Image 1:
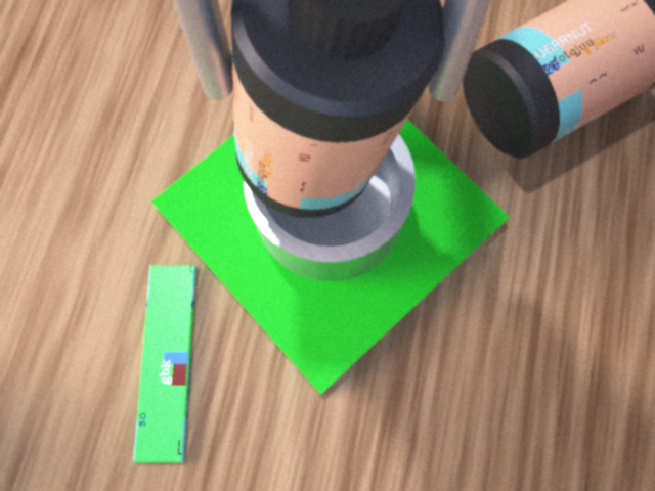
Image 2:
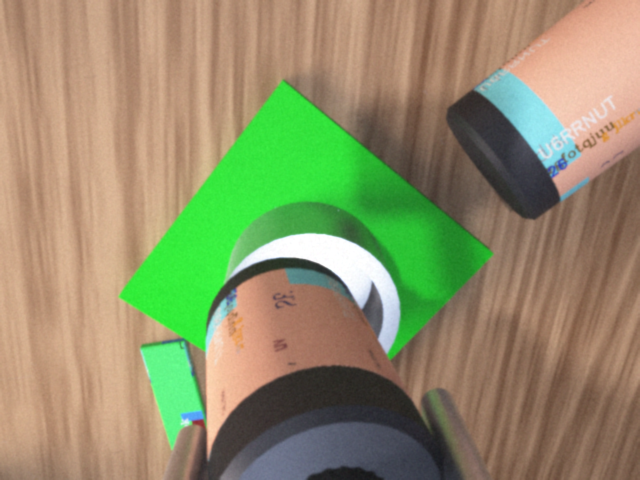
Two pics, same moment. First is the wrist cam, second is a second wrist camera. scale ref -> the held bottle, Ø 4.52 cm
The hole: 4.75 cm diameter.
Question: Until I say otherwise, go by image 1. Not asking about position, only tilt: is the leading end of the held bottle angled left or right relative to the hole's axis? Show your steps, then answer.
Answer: Leading end at (305, 153)
50 mm back along its center line: (327, 69)
If it were straight, that would be at (297, 67)
The difference has a component of 29.9 px right
At about 4.16 px/mm, that's 29.9 / 4.16 = 7.2 mm
Its rear end leans asin(7.2 / 50) = 8° that way, so its leading end points left
Answer: left
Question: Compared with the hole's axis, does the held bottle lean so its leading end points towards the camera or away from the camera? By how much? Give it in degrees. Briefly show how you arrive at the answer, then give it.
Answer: Leading end at (305, 153)
50 mm back along its center line: (327, 69)
If it were straight, that would be at (297, 67)
The difference has a component of 2.3 px towards the camera
At about 3.68 px/mm, that's 2.3 / 3.68 = 0.6 mm
Its rear end leans asin(0.6 / 50) = 1° that way, so its leading end points away from the camera
Answer: 1° away
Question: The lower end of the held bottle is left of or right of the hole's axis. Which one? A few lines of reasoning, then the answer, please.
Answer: Leading end at (305, 153), hole at (329, 178)
Gap along the axis ≈ 9.1 mm
Pushed straight in, it lands at (306, 164)
Its miss has a component of 22.3 px left
Scale that way ≈ 2.95 px/mm
Offset = 22.3 / 2.95 = 7.6 mm
Answer: left
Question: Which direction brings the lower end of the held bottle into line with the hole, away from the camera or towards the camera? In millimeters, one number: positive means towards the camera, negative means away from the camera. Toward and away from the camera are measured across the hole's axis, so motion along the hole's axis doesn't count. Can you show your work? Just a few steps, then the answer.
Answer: Image 1: leading end at (305, 153), hole at (329, 178)
Image 2: leading end at (282, 323), hole at (309, 319)
Let g be the gap along the axis, d the offset away from image 1's camera, and s the offset to the right in image 1
s ≈ -7.6 mm
In image 1 it looks 8.1 mm out along the axis: 0.37 g + 0.93 d + 0.05 s = 8.1
In image 2 it looks 0.7 mm out along the axis: 0.5 g - 0.86 d - 0.12 s = 0.7
Solving: g = 9.1 mm, d = 5.5 mm
Answer: +5.5
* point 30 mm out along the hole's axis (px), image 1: (329, 140)
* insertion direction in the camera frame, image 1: [0.00, 0.26, 0.97]
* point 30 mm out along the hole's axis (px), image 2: (313, 375)
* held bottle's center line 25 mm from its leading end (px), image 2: (295, 370)
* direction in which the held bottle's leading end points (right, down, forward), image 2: [-0.20, -0.35, 0.92]
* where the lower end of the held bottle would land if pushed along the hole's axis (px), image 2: (282, 308)
